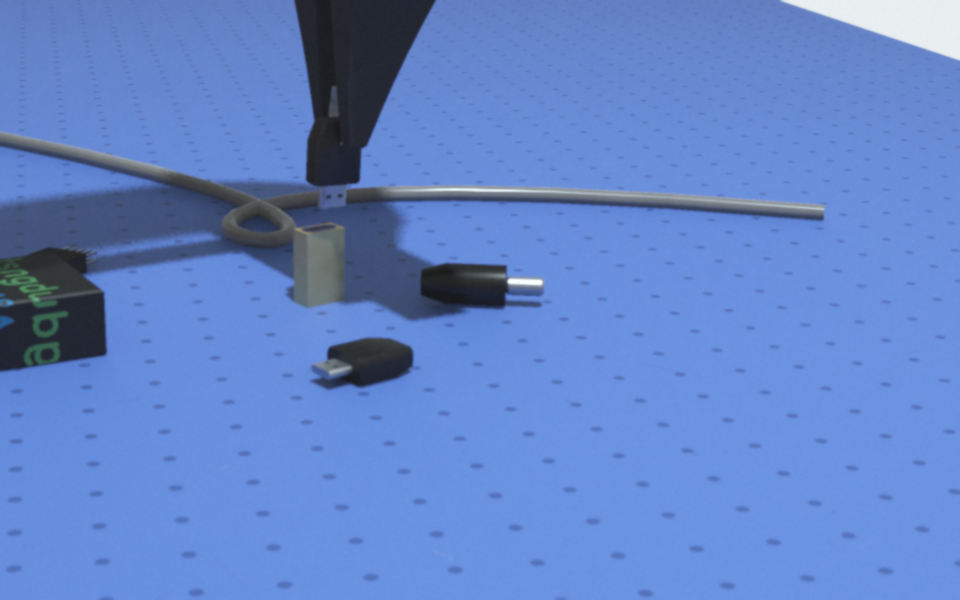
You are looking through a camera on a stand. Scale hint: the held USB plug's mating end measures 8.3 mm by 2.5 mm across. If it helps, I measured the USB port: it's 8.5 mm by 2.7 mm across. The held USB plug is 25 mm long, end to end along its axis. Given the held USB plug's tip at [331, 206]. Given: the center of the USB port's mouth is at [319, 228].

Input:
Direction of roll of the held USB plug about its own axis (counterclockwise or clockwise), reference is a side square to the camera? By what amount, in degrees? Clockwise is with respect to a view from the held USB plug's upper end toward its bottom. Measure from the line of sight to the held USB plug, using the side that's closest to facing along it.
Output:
counterclockwise, 30 deg

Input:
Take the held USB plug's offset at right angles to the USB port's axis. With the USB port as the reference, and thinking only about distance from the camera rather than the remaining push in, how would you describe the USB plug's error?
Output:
Closer to the camera than the target

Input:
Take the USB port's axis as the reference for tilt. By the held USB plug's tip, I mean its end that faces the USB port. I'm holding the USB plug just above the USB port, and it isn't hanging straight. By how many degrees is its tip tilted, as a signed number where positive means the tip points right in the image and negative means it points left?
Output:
-2°

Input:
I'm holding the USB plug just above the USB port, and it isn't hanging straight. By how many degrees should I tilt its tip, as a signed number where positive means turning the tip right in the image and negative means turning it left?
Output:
2°

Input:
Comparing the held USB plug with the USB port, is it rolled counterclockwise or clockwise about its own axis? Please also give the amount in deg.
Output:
clockwise, 6 deg

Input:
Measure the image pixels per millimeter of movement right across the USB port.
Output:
3.5

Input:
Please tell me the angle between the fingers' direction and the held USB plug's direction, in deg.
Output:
7 deg

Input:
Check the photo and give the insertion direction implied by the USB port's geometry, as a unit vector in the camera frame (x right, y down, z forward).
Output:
[-0.02, 0.95, 0.30]

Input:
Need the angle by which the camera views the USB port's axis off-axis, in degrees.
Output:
75 deg

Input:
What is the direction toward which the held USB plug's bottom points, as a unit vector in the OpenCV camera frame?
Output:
[-0.07, 0.95, 0.29]

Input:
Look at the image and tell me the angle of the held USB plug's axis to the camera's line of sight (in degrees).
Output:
76 deg

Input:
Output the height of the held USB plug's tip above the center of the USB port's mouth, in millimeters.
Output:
7.6 mm

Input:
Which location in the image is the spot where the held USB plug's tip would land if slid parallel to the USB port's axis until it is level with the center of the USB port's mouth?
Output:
[331, 233]
